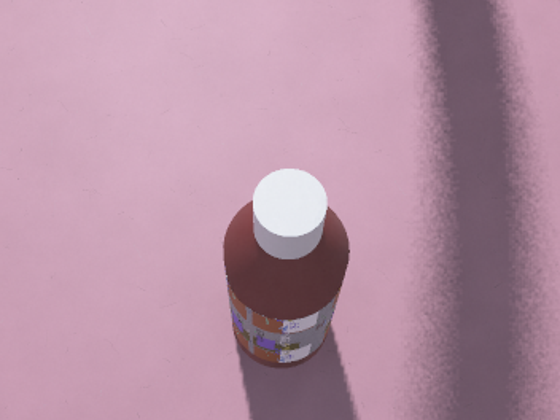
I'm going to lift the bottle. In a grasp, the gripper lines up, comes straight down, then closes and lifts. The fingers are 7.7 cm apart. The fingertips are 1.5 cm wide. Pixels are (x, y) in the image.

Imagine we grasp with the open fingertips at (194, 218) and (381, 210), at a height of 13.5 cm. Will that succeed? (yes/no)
yes
